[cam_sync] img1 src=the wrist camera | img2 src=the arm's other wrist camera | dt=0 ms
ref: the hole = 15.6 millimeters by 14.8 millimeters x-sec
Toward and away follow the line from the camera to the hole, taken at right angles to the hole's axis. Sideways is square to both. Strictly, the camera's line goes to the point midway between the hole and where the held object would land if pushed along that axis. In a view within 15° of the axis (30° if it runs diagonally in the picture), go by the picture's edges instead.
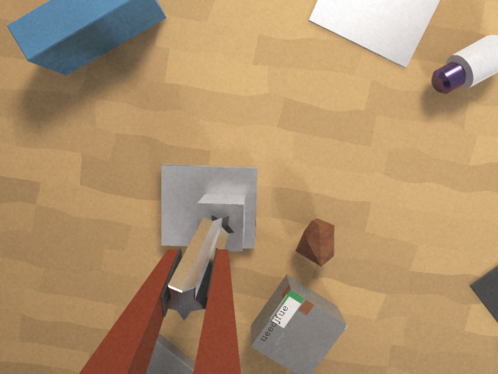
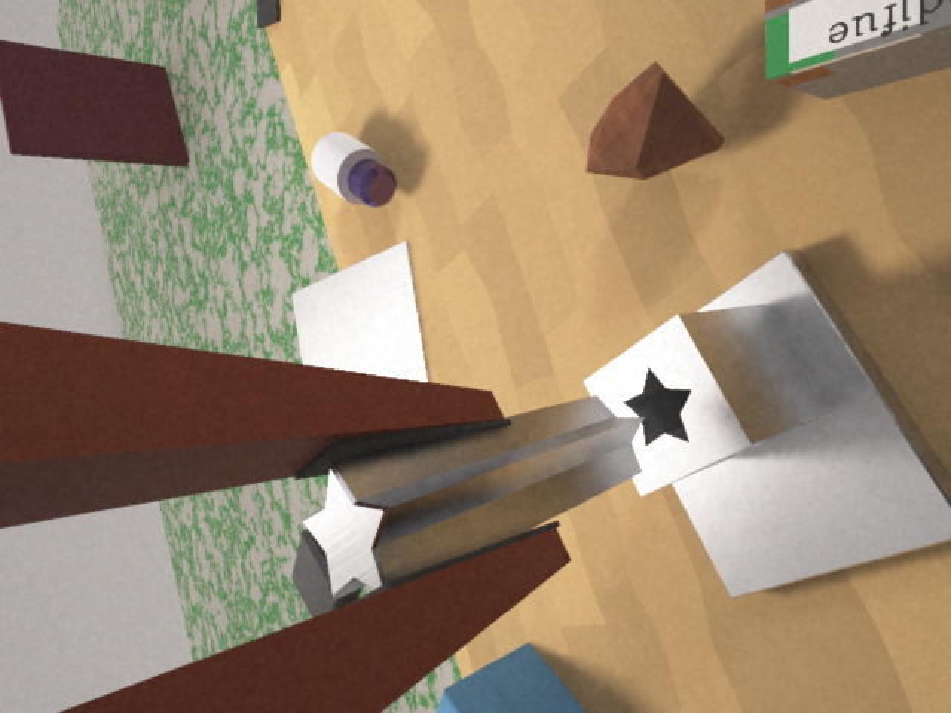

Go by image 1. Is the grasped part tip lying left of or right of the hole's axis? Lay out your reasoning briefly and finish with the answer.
Leading end at (213, 228), hole at (220, 227)
Gap along the axis ≈ 12.9 mm
Pushed straight in, it lands at (216, 222)
Its miss has a component of 5.2 px left
Scale that way ≈ 1.87 px/mm
Offset = 5.2 / 1.87 = 2.8 mm
Answer: left
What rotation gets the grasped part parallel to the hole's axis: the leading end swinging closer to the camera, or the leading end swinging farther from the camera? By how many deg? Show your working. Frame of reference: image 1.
Leading end at (213, 228)
50 mm back along its center line: (188, 289)
If it were straight, that would be at (197, 265)
The difference has a component of 27.0 px farther from the camera
At about 2.74 px/mm, that's 27.0 / 2.74 = 9.9 mm
Its rear end leans asin(9.9 / 50) = 11° that way, so its leading end points closer to the camera
Answer: 11° farther
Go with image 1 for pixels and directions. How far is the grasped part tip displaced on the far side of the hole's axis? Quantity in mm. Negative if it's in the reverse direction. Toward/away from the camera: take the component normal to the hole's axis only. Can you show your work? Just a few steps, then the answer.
Image 1: leading end at (213, 228), hole at (220, 227)
Image 2: leading end at (609, 438), hole at (658, 409)
Let g be the gap along the axis, d the offset away from image 1's camera, and s the offset to the right in image 1
s ≈ -2.8 mm
In image 1 it looks 1.7 mm out along the axis: 0.26 g + 0.96 d + 0.03 s = 1.7
In image 2 it looks 9.3 mm out along the axis: 0.59 g - 0.8 d - 0.12 s = 9.3
Solving: g = 13.0 mm, d = -1.7 mm
Answer: -1.7
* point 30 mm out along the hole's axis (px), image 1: (213, 244)
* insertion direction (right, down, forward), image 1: [0.00, -0.13, 0.99]
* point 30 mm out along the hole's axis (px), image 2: (543, 442)
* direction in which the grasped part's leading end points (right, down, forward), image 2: [0.63, -0.08, 0.77]
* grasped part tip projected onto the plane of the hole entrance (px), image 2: (654, 425)
